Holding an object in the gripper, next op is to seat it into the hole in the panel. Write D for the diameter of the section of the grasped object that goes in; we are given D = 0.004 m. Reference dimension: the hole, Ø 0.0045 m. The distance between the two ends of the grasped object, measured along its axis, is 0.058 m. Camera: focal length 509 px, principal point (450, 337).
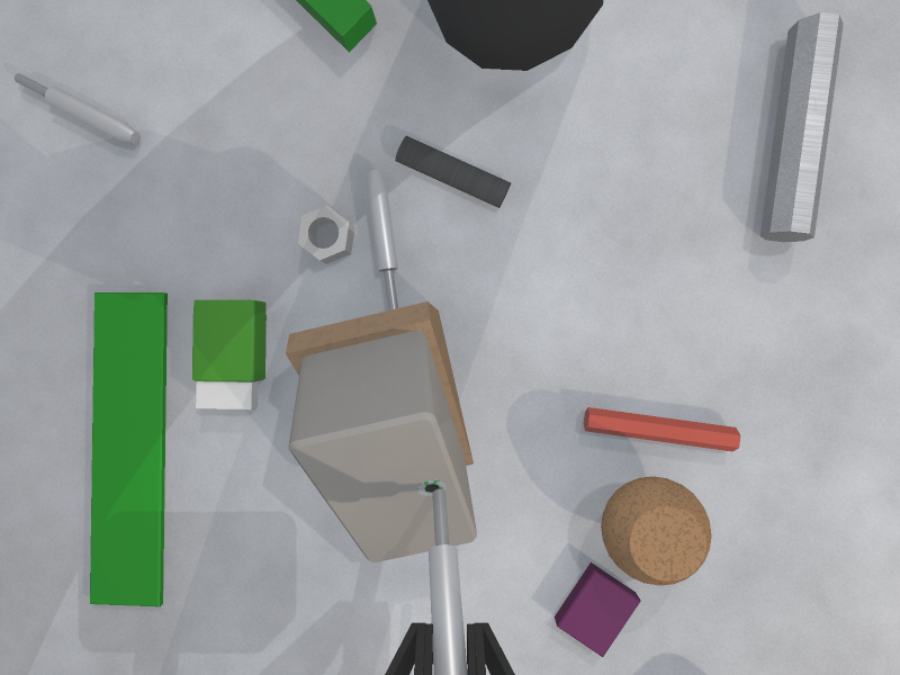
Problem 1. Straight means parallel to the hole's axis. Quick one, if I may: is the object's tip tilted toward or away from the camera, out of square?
Toward
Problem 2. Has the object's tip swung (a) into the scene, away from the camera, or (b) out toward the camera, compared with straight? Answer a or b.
b
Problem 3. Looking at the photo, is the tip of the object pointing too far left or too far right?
It's pointing too far right.
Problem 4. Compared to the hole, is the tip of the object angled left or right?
Right.
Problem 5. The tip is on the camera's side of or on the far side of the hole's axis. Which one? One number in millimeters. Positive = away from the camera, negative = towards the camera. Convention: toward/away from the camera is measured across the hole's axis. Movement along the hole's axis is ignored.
-0.7
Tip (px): (439, 490)
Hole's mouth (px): (431, 488)
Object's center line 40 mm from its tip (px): (448, 640)
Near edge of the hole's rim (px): (431, 484)
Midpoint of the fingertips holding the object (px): (450, 636)
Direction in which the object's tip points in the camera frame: [-0.07, -0.71, 0.70]
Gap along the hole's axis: 1.6 mm
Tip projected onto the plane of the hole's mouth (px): (438, 486)
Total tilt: 4.4°
